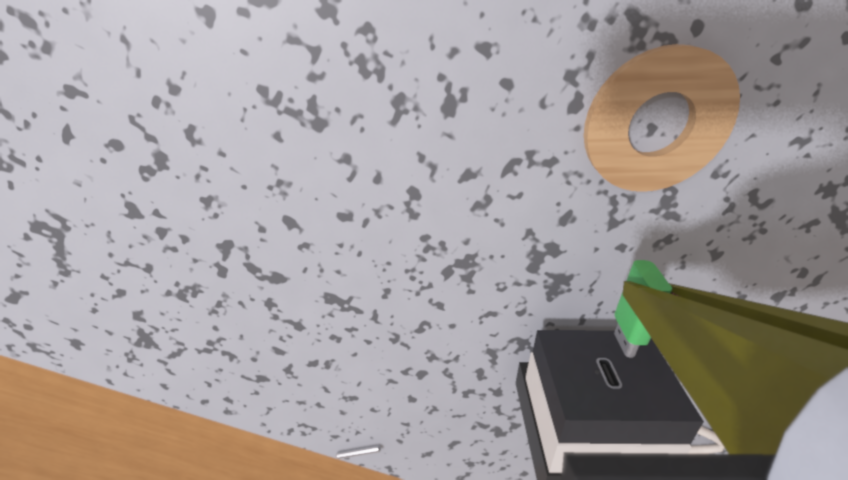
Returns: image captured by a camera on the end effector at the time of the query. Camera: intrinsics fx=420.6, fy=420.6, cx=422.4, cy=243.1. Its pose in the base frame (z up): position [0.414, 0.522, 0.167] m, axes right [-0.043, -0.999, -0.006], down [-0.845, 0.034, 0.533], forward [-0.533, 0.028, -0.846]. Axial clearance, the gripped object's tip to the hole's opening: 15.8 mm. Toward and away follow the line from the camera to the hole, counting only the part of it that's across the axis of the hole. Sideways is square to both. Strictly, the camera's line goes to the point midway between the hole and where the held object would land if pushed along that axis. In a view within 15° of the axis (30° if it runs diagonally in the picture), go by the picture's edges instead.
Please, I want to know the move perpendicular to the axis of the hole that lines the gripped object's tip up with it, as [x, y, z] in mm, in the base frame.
[0.2, 3.3, 1.7]

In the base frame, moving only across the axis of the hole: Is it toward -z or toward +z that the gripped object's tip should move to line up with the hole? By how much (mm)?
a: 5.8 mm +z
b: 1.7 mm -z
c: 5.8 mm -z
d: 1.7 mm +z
d

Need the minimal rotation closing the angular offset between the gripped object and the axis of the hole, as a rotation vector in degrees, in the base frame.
[0, 2, 0]

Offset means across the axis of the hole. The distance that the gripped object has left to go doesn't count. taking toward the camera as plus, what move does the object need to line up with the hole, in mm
+3.2 mm

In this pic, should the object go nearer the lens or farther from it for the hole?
Nearer

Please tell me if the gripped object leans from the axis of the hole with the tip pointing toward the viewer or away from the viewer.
away

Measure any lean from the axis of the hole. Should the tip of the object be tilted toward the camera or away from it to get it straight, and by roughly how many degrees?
Toward the camera, 2°

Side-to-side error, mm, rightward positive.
1.8 mm

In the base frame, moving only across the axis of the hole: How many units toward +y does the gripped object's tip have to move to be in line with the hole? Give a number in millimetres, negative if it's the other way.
3.3

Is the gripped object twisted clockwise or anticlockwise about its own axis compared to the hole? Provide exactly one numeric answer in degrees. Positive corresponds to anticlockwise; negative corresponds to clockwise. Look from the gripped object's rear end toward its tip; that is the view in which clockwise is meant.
0

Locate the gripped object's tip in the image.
(624, 344)

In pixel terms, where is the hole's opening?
(608, 372)

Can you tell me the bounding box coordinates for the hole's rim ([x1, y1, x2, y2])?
[598, 359, 619, 386]

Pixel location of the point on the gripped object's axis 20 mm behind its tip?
(637, 309)

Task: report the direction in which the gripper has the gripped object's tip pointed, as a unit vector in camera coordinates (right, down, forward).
[-0.01, 0.83, 0.56]

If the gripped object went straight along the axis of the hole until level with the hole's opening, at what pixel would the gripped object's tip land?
(614, 369)

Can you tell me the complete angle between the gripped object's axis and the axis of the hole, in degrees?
2
